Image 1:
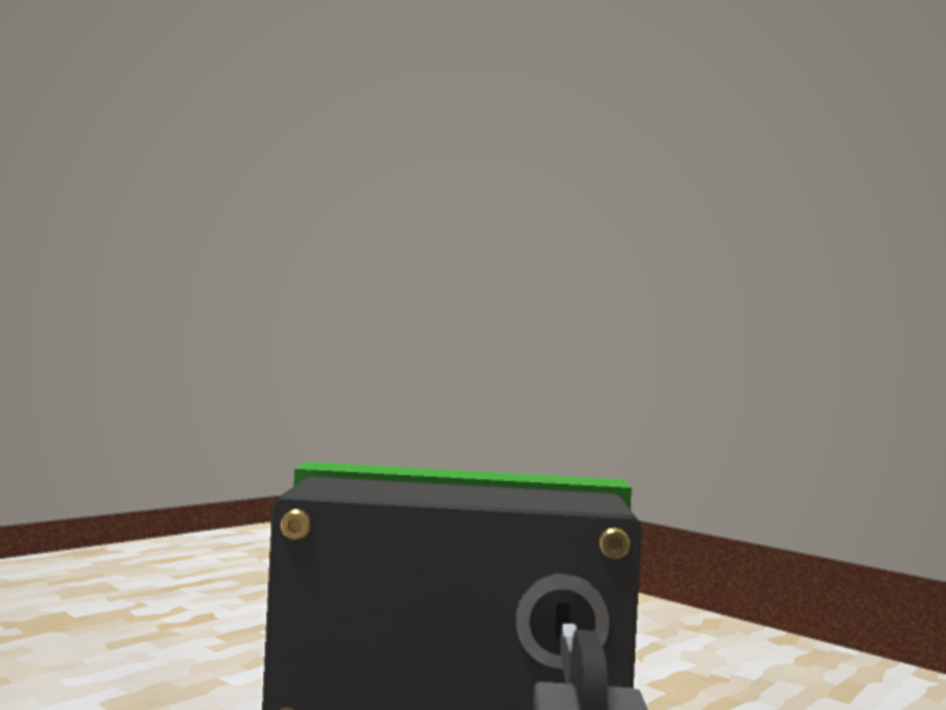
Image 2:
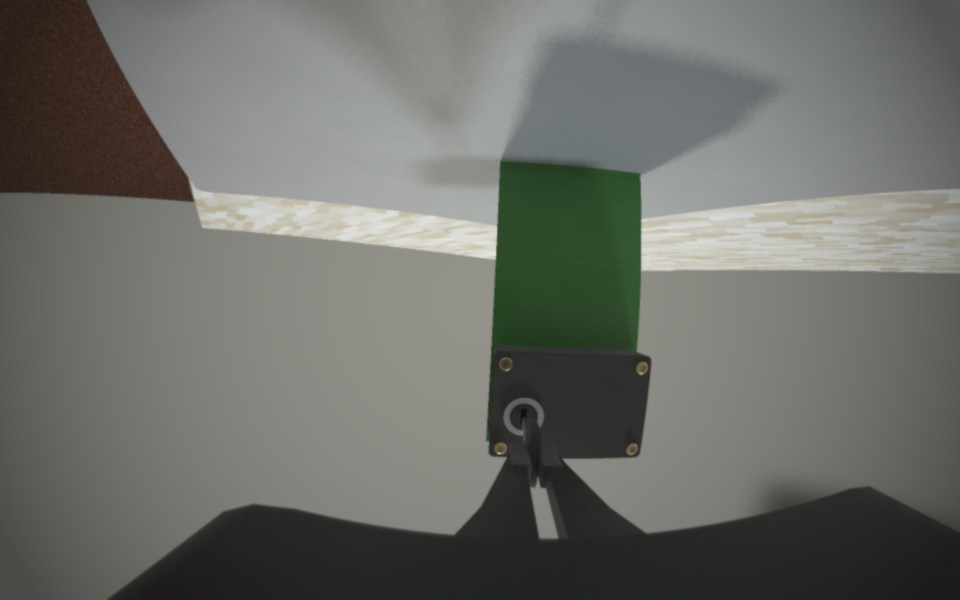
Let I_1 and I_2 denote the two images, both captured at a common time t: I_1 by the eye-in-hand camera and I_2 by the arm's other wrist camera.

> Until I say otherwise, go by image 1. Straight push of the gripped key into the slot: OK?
Yes. It's lined up and straight, so push it straight in.
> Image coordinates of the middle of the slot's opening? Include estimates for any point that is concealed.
[562, 622]
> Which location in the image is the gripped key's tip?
[567, 636]
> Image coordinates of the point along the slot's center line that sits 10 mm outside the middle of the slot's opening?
[566, 639]
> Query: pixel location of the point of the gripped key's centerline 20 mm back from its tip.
[576, 677]
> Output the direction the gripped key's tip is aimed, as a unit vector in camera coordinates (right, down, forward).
[0.04, 0.00, 1.00]
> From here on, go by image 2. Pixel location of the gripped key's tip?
[524, 423]
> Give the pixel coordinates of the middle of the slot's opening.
[523, 417]
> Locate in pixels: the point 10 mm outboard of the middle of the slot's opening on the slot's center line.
[525, 423]
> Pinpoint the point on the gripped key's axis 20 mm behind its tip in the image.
[528, 439]
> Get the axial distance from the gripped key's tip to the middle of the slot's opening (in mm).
8.7
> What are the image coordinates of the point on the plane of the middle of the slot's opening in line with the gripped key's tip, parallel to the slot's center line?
[523, 417]
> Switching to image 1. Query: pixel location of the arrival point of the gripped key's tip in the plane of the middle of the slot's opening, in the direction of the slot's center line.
[563, 621]
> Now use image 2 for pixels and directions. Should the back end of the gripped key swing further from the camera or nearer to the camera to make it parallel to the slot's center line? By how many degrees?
0 degrees
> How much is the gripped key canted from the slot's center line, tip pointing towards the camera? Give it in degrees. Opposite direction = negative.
0
